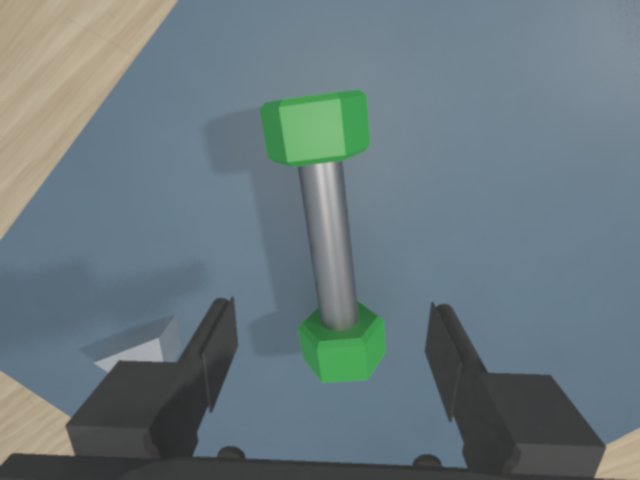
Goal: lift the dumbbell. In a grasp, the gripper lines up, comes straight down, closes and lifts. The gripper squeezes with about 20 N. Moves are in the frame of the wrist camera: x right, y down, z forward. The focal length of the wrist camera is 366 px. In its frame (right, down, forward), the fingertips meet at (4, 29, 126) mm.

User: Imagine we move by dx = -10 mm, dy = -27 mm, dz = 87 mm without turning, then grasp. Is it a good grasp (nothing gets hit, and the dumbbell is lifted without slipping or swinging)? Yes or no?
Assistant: Yes

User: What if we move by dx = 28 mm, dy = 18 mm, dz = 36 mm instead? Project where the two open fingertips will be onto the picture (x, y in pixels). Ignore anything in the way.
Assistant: (316, 344) and (466, 349)
